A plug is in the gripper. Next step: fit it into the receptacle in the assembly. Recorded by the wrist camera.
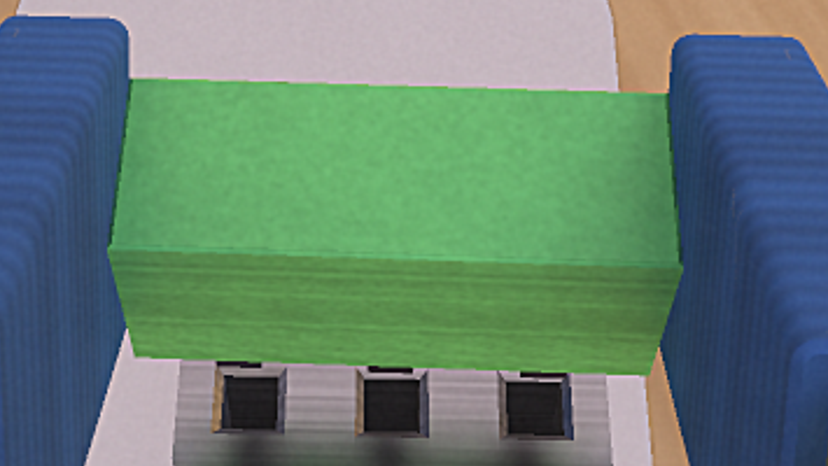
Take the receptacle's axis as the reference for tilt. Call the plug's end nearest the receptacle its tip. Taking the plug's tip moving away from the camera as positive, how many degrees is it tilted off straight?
2°

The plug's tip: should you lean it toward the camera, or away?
toward

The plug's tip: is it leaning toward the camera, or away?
away
